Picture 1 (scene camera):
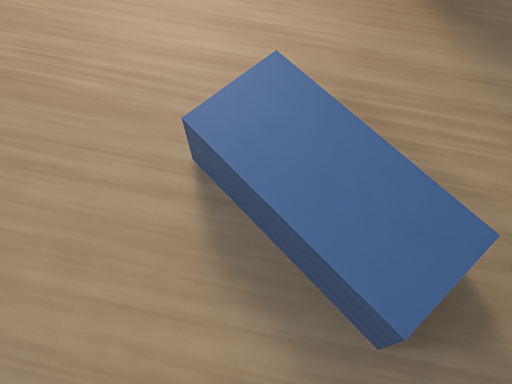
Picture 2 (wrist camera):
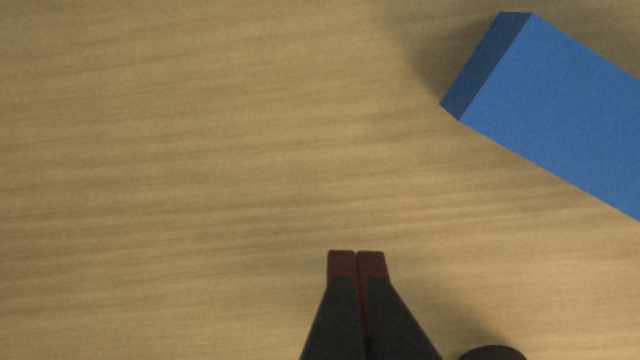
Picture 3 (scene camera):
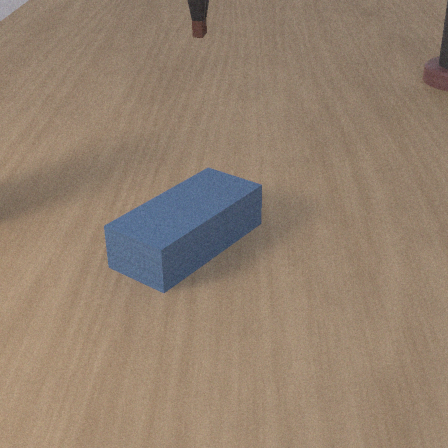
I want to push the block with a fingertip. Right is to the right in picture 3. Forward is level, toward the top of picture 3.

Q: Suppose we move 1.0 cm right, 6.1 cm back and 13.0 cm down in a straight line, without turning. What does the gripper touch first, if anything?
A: The block
